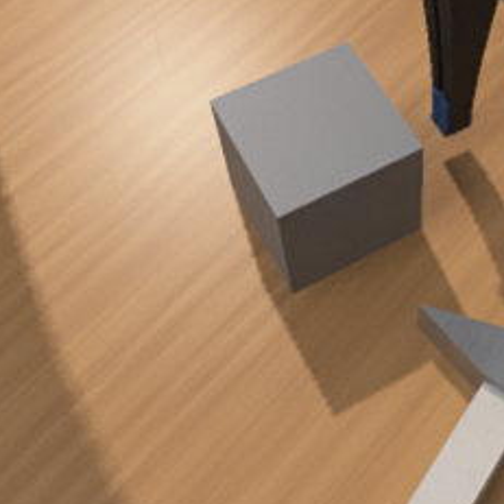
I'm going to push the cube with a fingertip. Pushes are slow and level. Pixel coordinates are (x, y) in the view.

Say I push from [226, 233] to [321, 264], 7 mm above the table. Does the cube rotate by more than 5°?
Yes
